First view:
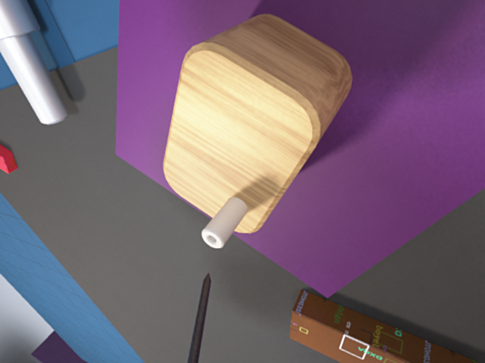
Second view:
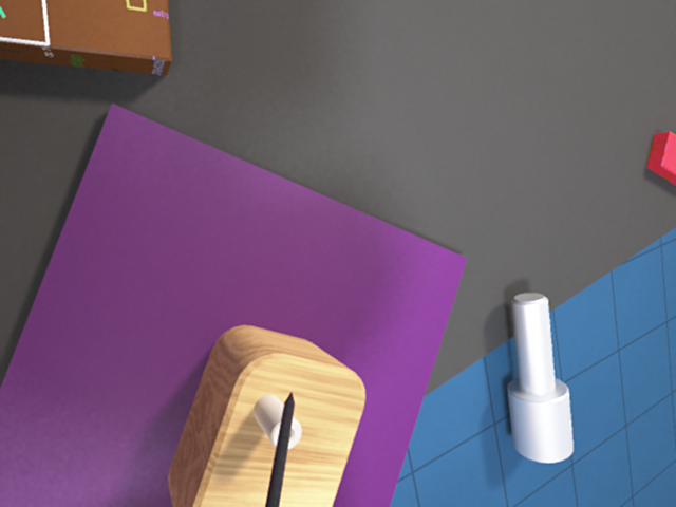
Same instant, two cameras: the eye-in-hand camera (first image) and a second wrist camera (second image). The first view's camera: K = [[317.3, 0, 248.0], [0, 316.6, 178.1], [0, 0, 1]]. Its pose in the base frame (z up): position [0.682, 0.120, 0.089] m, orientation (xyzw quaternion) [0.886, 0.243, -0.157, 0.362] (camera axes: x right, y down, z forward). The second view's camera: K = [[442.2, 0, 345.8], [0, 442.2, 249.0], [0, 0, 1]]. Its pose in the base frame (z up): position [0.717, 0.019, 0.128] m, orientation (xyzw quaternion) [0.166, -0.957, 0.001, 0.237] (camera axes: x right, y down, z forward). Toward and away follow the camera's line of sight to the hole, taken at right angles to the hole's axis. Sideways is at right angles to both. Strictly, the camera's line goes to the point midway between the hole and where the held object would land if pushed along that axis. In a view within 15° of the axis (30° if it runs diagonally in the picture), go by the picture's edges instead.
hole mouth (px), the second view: [287, 435]
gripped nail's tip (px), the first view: [208, 273]
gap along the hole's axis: 3.2 mm
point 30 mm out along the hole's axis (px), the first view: [124, 353]
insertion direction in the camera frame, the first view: [0.45, -0.57, 0.69]
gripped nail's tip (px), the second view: [291, 392]
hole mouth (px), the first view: [211, 239]
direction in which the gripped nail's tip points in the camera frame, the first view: [0.00, -0.38, 0.93]
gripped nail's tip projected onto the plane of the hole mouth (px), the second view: [285, 386]
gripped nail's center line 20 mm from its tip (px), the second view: [275, 483]
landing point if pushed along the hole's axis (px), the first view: [215, 264]
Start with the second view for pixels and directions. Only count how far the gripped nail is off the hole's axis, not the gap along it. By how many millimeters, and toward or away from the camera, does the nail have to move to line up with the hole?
8.3 mm away from the camera.
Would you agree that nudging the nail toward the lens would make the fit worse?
Yes
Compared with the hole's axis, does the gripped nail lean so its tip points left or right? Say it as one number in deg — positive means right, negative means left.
31.7
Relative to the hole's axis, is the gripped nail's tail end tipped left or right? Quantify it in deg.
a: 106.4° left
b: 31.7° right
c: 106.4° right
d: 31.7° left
d
